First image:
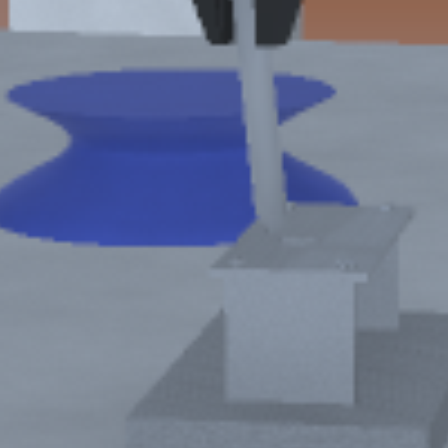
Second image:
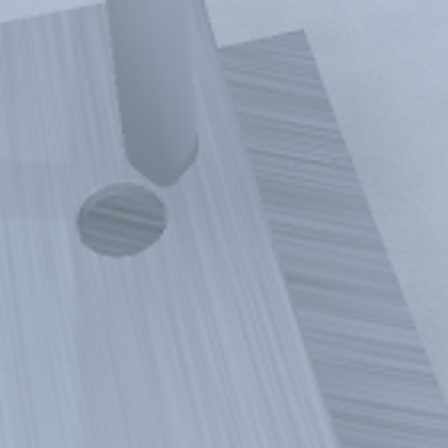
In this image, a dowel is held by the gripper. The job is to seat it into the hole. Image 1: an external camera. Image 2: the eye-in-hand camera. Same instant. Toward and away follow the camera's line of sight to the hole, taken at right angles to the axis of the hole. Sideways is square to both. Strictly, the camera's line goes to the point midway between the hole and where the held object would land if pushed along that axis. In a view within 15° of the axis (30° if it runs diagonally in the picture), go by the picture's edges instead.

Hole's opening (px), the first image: (298, 241)
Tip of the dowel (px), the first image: (273, 230)
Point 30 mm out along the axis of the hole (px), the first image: (297, 117)
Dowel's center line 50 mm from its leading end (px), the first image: (251, 24)
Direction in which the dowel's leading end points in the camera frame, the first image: [0.10, 0.98, 0.15]
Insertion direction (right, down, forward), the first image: [0.00, 0.99, 0.13]
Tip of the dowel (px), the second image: (164, 175)
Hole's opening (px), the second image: (120, 217)
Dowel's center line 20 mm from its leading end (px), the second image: (151, 46)
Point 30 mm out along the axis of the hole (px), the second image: (62, 33)
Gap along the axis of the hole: 2.8 mm
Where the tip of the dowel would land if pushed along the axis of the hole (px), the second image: (168, 190)
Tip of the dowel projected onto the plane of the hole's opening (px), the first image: (273, 242)
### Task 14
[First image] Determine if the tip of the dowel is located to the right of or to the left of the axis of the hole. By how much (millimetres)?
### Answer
Left, 6.0 mm
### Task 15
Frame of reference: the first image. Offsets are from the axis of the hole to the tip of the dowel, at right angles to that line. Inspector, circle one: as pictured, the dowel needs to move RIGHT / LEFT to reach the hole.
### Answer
Right
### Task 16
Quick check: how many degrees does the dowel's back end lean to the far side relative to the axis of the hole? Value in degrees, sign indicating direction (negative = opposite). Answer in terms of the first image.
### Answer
-1
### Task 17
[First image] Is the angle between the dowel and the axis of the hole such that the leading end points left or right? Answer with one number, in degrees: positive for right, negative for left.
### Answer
+6
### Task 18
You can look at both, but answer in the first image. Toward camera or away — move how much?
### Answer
1.2 mm away from the camera.
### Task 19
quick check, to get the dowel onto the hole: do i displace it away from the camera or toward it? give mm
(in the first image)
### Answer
away from the camera, 1.2 mm
